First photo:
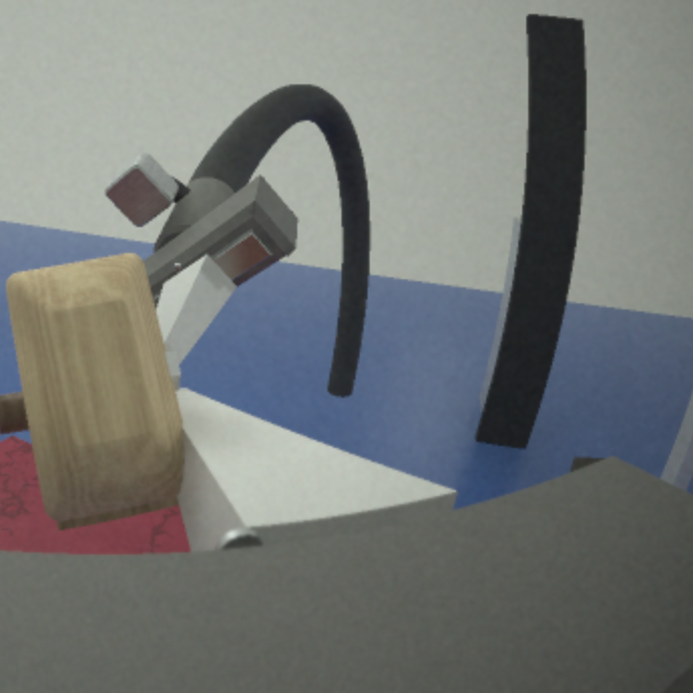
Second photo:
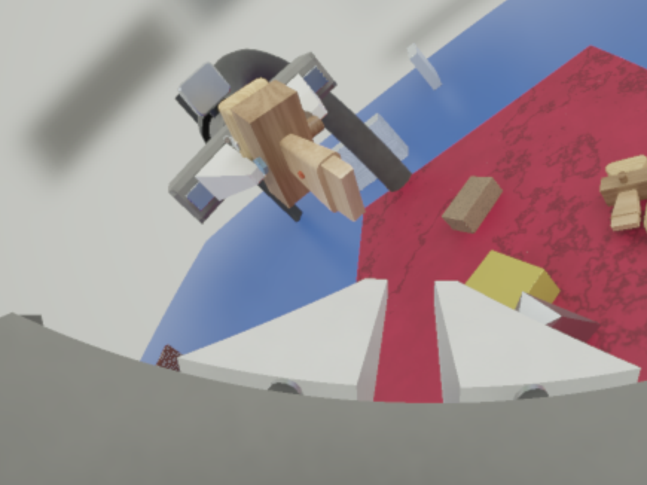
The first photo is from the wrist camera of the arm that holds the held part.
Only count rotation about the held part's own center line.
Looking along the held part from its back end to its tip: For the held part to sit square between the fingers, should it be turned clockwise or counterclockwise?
Clockwise
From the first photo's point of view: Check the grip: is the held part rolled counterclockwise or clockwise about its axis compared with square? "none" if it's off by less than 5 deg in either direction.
Counterclockwise
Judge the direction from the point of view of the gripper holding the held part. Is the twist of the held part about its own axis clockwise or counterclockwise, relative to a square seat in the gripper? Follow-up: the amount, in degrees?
12 deg counterclockwise
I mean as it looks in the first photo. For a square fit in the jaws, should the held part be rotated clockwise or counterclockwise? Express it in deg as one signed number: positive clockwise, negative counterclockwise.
12
